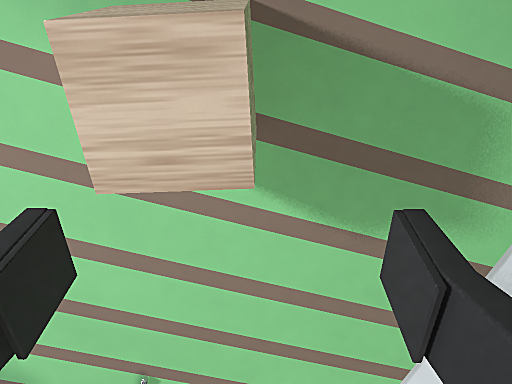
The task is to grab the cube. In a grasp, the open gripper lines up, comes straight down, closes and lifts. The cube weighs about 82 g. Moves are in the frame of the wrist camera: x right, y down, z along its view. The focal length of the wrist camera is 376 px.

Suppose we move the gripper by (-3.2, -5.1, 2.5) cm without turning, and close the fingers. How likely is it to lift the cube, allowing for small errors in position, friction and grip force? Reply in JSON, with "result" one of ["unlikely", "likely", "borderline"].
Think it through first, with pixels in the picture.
Open fingertips: (12, 89) and (269, 88)
Their height above the table: 2.5 cm
Way in: clear.
The fingers overlap it by 2.6 cm from their tips.
Width at the pads: 5.1 cm
Once gripped, the pads press on it head-on.
Weight: about 82 g
Center of mass: (177, 90), 0.1 cm horizontally from the middle of where it's gripped
The pads can hold that.
Answer: {"result": "likely"}

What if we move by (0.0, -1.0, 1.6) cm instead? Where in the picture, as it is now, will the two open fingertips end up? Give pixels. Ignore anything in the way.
(93, 204) and (368, 205)

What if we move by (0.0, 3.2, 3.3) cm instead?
(112, 315) and (354, 317)

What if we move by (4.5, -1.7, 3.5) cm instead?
(232, 186) and (472, 187)

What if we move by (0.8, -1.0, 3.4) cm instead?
(134, 205) and (375, 206)

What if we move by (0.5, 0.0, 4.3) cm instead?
(133, 228) and (360, 229)

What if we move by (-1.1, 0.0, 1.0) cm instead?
(48, 239) and (338, 240)
